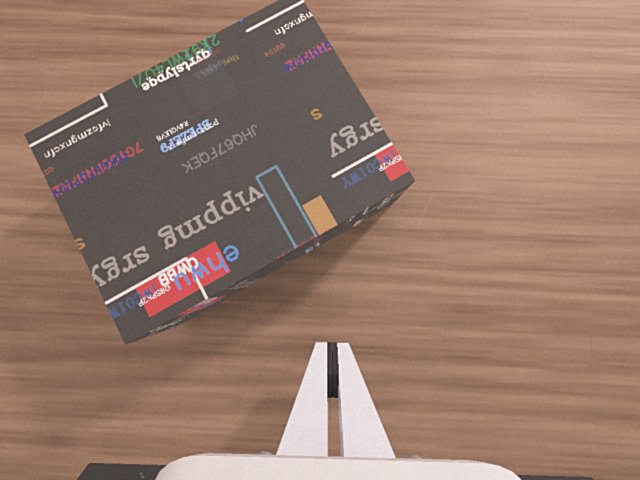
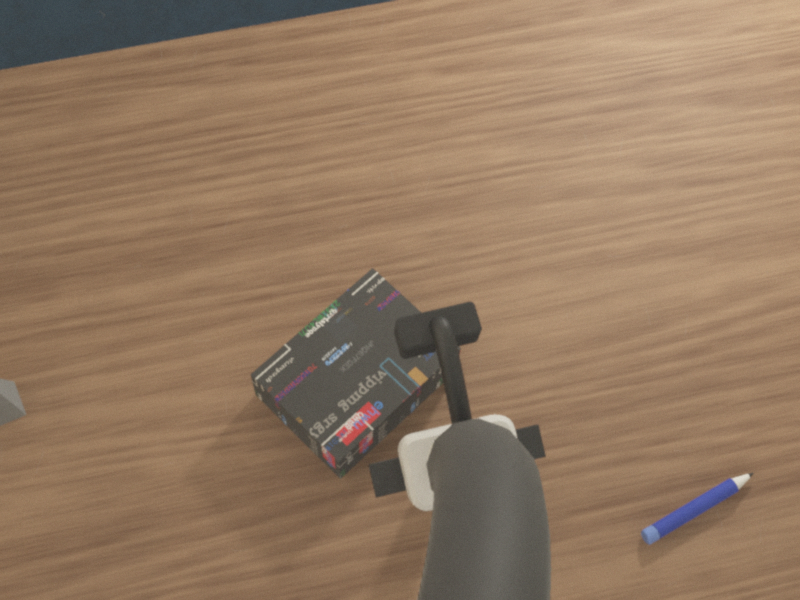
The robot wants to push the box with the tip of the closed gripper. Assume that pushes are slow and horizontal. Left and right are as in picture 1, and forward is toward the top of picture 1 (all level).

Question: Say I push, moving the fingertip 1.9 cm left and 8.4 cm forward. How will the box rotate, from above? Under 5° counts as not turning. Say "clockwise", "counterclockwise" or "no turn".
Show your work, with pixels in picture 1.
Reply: The push goes from (331, 353) to (290, 173).
In picture 1, it goes mostly up.
The center of mass is at (231, 173).
The push's line passes right of the center of mass.
Pushing up, right of the center of mass, turns it counterclockwise.
Answer: counterclockwise

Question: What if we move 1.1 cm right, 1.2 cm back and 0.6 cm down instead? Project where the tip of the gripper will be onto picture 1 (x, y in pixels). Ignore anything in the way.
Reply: (355, 376)

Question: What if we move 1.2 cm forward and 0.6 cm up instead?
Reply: (332, 326)
